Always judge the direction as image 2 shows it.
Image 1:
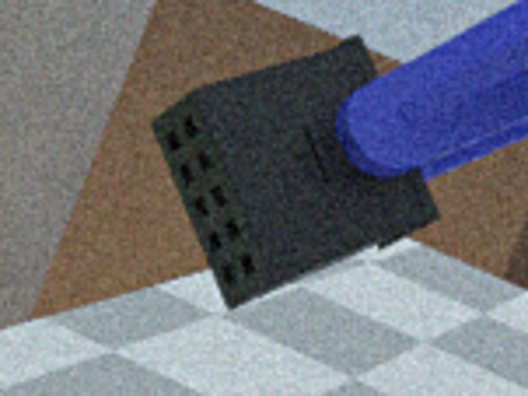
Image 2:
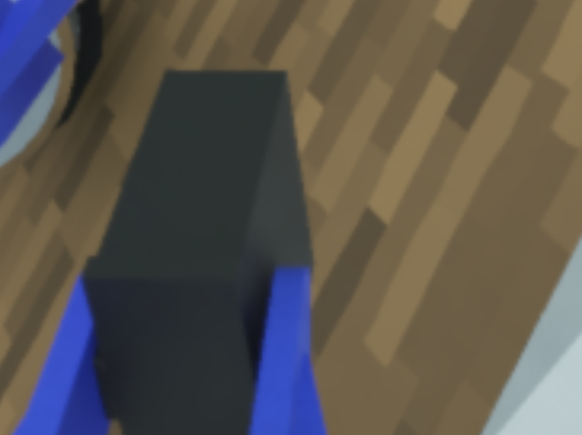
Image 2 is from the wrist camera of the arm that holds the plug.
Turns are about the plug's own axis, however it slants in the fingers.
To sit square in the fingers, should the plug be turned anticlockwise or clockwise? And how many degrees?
Clockwise, 4°
